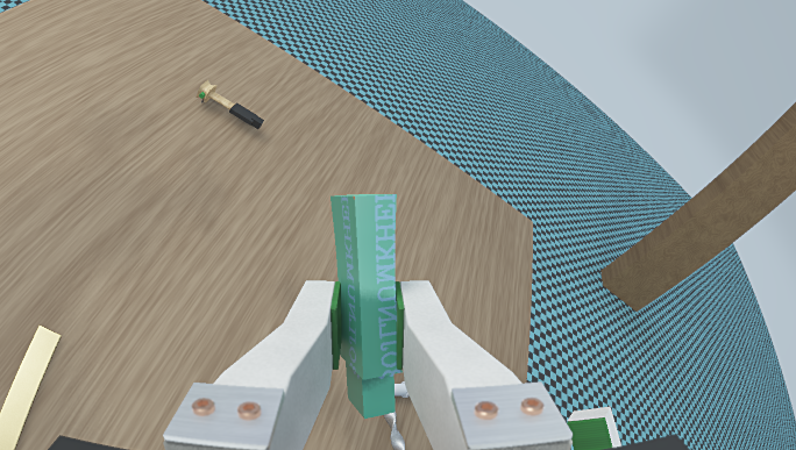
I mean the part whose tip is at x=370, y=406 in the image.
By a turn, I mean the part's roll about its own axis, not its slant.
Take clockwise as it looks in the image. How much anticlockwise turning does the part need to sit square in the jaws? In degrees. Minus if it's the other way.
-20.4
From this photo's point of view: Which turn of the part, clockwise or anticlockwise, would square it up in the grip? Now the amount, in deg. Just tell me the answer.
Clockwise, 20.4 degrees
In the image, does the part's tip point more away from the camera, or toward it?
Away
